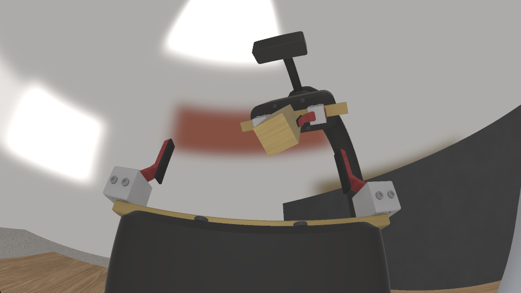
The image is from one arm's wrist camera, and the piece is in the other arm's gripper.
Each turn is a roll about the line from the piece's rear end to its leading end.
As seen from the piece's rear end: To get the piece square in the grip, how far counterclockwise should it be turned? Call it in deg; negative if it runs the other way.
15.8
